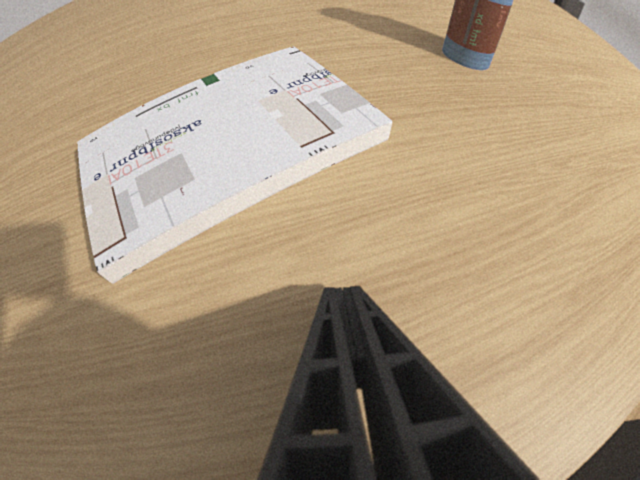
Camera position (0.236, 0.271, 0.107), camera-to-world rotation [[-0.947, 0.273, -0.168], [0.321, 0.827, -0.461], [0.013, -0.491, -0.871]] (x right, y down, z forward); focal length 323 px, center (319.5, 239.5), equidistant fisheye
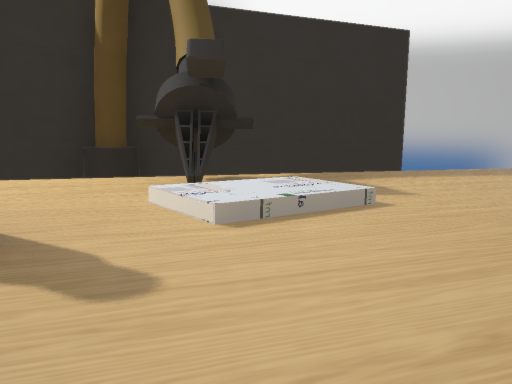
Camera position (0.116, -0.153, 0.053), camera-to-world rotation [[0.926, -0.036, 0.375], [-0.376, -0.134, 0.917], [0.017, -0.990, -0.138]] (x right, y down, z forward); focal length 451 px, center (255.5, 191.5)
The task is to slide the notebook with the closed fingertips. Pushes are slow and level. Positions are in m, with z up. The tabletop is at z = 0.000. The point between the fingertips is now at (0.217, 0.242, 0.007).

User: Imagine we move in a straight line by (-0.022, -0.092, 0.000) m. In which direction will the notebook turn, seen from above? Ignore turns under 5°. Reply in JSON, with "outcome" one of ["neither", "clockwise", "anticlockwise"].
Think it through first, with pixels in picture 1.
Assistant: The push goes from (341, 301) to (317, 112).
In picture 1, it goes mostly up.
The center of mass is at (215, 132).
The push's line passes right of the center of mass.
Pushing up, right of the center of mass, turns it counterclockwise.
Answer: {"outcome": "anticlockwise"}
